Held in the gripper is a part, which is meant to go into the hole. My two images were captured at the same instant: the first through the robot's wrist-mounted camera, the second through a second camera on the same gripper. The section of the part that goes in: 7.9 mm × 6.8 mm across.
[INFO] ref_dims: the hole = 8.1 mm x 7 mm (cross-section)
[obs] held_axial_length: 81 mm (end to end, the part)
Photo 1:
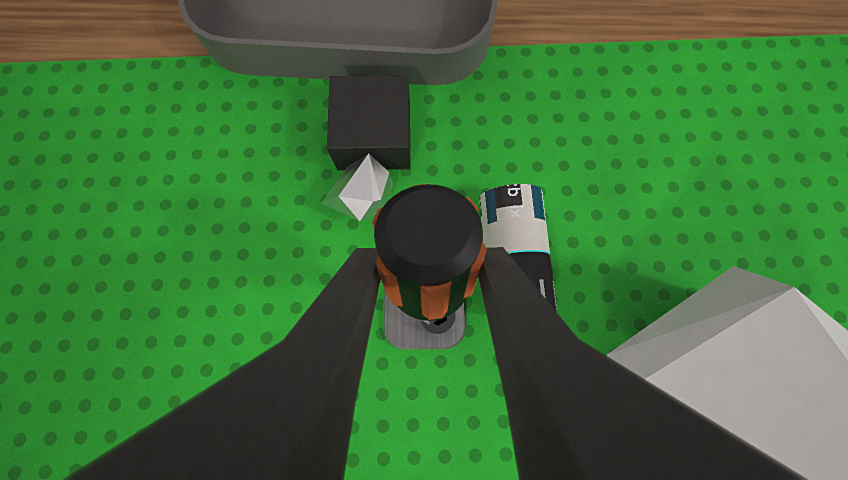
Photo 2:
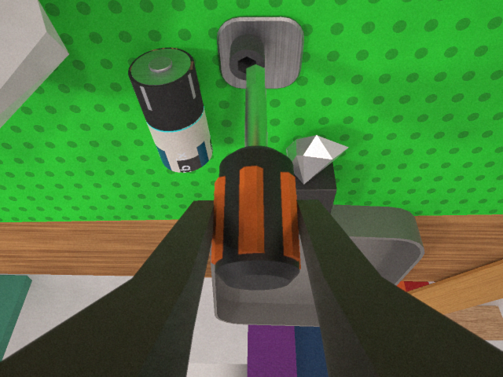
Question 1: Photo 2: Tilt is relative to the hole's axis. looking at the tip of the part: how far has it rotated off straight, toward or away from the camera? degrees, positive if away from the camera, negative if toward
-10°
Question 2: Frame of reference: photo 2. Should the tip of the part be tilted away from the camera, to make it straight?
Yes
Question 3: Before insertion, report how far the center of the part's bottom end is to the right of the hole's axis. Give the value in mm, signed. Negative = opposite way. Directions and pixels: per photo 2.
3.3
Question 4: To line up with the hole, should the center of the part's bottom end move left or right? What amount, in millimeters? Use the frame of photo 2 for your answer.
left, 3.3 mm
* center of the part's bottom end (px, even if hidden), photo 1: (429, 314)
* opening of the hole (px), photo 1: (437, 315)
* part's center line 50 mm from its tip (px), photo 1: (428, 272)
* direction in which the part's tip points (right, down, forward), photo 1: [0.01, 0.39, 0.92]
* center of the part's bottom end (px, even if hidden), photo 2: (255, 71)
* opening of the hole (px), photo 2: (247, 65)
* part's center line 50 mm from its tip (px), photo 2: (256, 187)
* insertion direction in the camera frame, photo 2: [0.01, -0.80, 0.59]
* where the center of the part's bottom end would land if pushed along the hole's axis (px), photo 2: (255, 65)
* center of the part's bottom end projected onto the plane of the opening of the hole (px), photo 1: (429, 315)
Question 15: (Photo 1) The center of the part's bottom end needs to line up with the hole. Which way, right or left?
right
